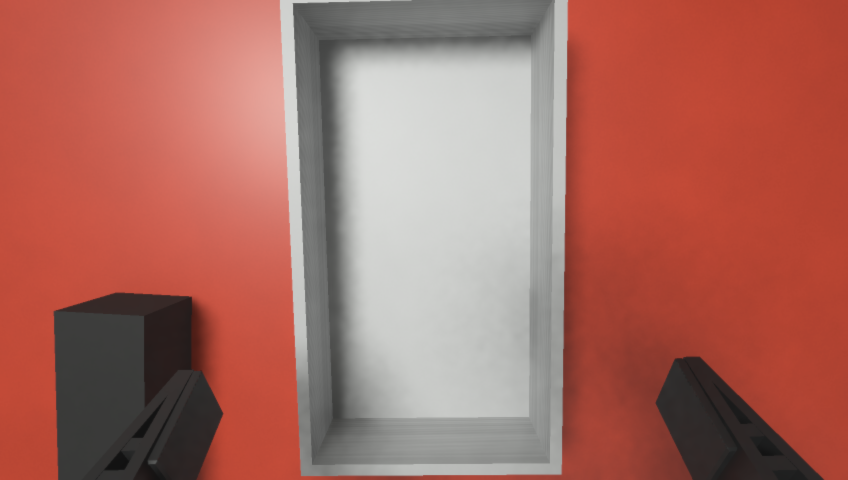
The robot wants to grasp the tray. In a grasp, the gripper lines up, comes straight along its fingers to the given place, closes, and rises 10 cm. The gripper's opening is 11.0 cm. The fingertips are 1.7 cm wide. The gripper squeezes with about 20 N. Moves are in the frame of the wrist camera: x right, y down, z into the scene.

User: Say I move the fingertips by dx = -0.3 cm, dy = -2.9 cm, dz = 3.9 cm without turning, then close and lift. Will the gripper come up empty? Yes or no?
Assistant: No

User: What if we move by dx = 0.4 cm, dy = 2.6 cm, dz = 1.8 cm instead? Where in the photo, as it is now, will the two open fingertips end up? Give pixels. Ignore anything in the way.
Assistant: (256, 462) and (643, 454)
